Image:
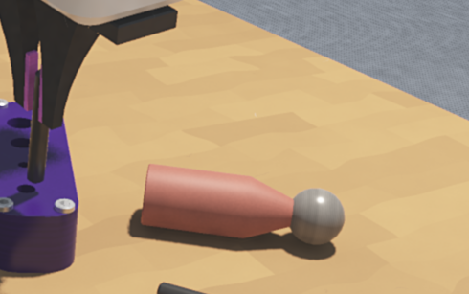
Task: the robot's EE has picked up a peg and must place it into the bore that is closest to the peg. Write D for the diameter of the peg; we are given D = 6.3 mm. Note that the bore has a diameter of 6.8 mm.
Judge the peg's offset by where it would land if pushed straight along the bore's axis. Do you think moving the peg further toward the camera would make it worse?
Yes
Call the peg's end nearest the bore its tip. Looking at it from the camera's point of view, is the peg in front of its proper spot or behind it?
front
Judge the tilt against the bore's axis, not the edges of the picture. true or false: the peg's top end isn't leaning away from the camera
true
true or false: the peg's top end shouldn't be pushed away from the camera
false
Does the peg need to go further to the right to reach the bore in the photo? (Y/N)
N
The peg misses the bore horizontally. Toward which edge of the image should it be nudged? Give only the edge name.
left
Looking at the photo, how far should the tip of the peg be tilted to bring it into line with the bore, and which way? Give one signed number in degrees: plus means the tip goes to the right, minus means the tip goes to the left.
2°
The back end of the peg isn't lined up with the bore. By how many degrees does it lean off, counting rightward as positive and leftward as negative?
+2°
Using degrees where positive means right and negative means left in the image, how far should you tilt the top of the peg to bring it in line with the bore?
-2°
